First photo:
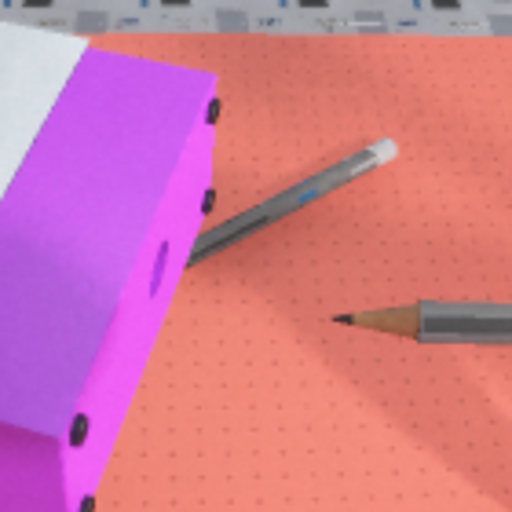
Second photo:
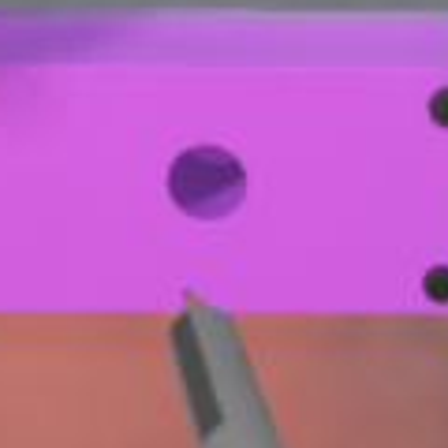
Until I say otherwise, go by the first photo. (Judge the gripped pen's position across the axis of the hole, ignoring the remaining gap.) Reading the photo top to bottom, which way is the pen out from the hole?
Toward the bottom
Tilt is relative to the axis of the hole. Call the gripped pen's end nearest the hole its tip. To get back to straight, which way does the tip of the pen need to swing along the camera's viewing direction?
Away from the camera
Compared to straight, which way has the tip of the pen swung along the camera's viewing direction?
Toward the camera
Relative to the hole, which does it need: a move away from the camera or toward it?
toward
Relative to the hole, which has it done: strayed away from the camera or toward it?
away
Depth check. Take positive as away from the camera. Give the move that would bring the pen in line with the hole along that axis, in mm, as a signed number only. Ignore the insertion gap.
-1.7
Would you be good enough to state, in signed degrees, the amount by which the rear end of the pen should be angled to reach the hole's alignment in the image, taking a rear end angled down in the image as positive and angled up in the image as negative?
+11.2°
